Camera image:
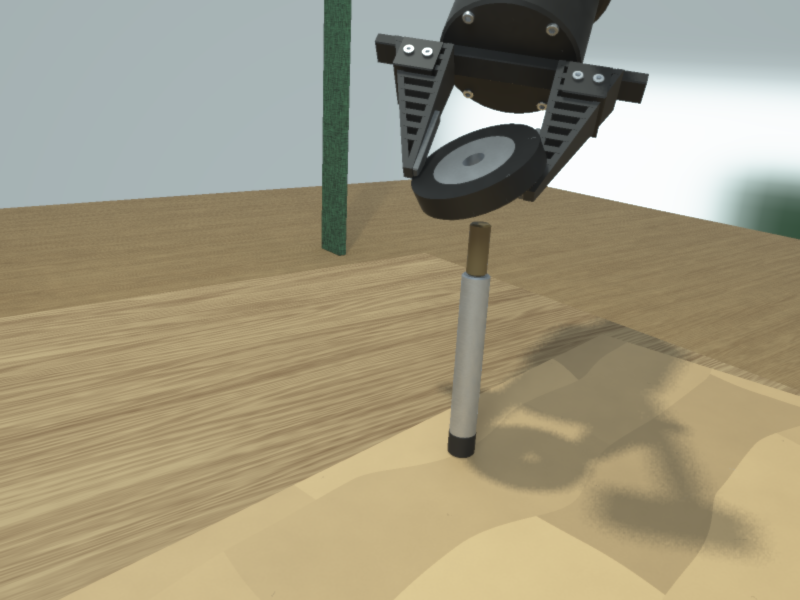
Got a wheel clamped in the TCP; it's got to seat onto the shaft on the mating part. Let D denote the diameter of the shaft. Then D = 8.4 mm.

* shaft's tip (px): x=480, y=223
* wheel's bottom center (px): x=482, y=181
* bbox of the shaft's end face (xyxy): [471, 221, 489, 225]
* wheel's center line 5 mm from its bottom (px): x=477, y=170
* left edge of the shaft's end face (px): x=471, y=222
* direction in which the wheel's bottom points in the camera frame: [0.39, 0.74, 0.54]
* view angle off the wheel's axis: 63.5°
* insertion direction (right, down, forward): [-0.05, 0.94, 0.33]
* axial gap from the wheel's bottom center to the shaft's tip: 16.5 mm
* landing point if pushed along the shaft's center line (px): x=478, y=223
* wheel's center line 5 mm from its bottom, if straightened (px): x=483, y=168

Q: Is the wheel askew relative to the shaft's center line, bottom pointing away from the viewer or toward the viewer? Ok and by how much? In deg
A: away, 20.5°

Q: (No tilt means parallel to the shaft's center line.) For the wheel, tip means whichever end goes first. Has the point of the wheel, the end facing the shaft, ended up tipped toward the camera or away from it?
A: Away from it

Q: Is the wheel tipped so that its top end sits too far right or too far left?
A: left

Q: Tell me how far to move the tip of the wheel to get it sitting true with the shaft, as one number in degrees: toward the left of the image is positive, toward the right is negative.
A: 23.6°
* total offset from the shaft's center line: 1.4 mm
